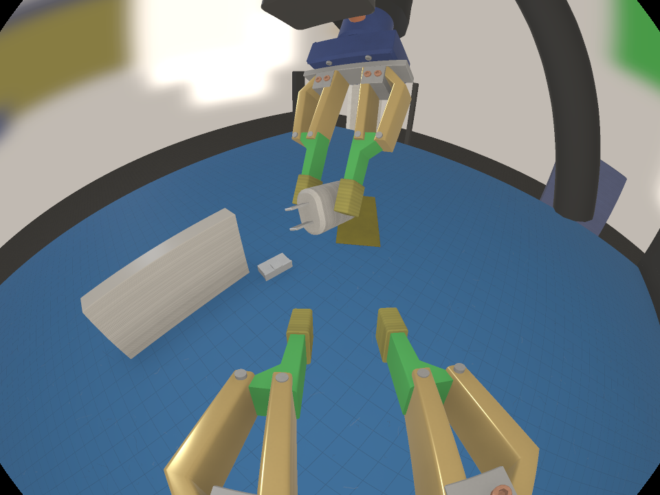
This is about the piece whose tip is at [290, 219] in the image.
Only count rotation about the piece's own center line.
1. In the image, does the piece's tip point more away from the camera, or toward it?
toward
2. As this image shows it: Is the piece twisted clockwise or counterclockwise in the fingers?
counterclockwise
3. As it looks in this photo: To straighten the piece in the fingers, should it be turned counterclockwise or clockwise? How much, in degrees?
15° clockwise
